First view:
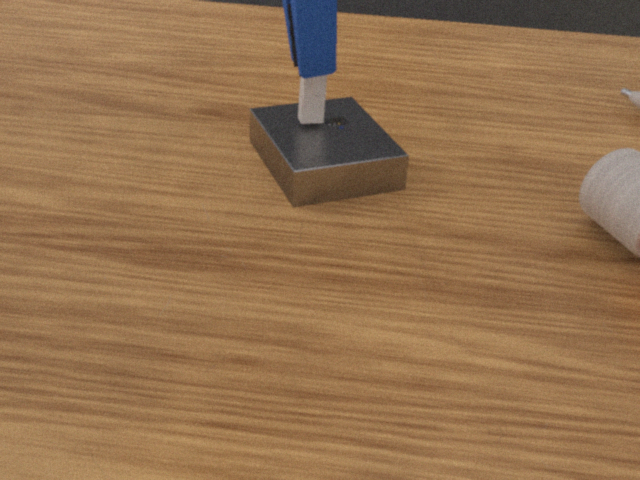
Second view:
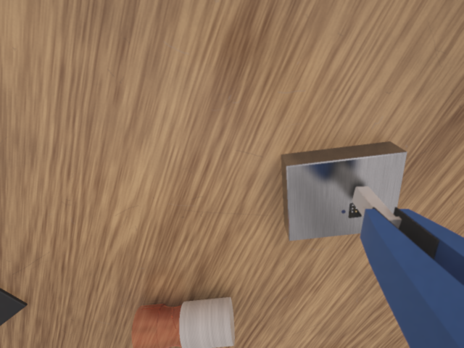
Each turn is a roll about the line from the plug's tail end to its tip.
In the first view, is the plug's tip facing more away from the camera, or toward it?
Away
